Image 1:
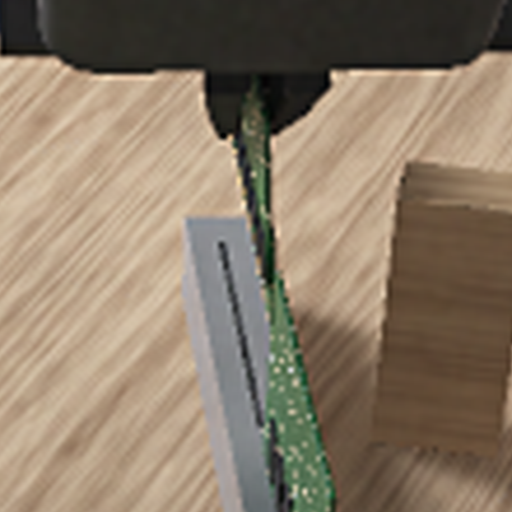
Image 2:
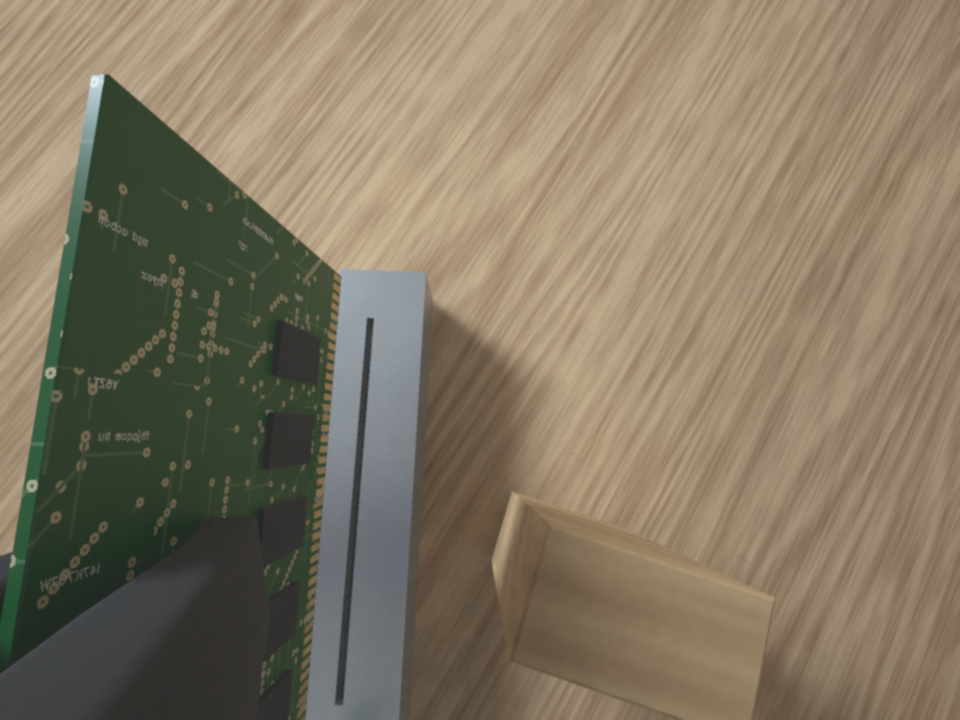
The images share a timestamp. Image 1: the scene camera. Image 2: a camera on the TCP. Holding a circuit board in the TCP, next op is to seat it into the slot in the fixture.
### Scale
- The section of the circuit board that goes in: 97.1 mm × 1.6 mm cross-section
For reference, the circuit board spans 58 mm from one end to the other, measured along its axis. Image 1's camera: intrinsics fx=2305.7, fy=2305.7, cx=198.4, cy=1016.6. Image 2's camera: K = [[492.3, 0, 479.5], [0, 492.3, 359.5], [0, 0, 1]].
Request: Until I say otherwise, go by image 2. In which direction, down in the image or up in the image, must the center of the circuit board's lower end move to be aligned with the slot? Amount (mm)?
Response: up, 1.6 mm

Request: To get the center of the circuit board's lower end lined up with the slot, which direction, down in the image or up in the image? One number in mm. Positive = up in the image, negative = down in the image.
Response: 1.6

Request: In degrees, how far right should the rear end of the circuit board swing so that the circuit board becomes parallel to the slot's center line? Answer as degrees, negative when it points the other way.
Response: 5

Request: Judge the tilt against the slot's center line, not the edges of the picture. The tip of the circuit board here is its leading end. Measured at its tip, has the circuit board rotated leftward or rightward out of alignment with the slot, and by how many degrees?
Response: Rightward, 5°

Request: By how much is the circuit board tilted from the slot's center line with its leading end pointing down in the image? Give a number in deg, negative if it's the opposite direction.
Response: -3

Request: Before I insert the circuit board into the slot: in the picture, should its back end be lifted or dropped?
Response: Lifted
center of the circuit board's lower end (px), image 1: [251, 223]
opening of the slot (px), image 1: [240, 330]
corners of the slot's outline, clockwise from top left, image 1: [218, 244], [225, 244], [264, 423], [257, 423]
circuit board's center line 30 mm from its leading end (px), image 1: [247, 123]
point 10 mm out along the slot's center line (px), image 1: [242, 299]
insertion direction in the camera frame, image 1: [-0.04, 0.66, 0.75]
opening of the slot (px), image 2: [355, 497]
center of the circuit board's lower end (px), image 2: [318, 519]
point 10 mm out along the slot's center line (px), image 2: [346, 500]
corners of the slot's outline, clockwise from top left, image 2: [366, 324], [373, 325], [343, 695], [335, 695]
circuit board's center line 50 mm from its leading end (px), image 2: [97, 613]
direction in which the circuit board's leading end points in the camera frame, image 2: [0.08, 0.15, 0.99]
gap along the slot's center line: 34.3 mm
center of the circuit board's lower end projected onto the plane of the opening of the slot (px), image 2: [359, 503]
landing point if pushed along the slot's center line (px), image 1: [244, 332]
